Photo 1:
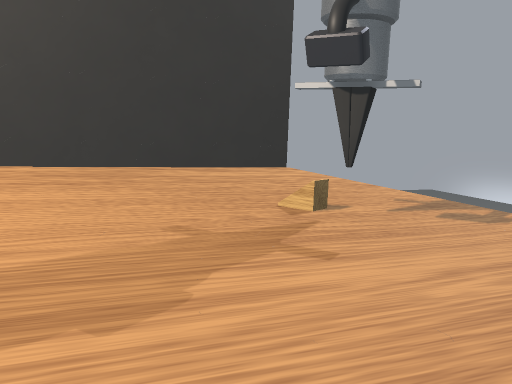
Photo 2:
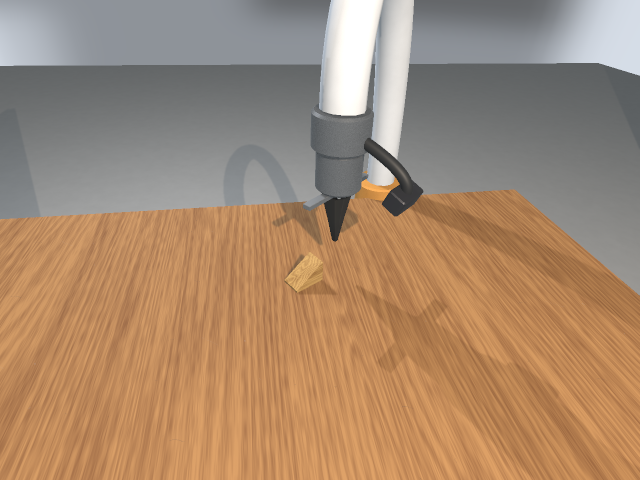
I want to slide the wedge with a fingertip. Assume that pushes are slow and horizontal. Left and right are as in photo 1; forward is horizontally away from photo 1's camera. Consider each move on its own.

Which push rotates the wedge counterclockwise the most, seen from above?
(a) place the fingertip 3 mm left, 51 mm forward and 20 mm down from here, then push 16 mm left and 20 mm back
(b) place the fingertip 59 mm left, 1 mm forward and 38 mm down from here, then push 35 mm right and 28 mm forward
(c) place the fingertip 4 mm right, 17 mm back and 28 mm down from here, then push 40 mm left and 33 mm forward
(b)

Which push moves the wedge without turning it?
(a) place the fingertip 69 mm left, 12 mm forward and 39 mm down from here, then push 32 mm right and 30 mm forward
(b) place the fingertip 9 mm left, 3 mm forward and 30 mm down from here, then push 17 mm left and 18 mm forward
(b)

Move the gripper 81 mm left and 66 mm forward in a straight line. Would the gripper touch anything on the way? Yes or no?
No

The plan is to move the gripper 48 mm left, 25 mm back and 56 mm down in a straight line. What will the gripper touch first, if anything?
The table

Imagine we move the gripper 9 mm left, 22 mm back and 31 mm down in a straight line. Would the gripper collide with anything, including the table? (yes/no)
no

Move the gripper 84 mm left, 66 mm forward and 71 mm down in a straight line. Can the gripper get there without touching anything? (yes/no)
no

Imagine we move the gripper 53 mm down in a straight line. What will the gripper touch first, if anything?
The table
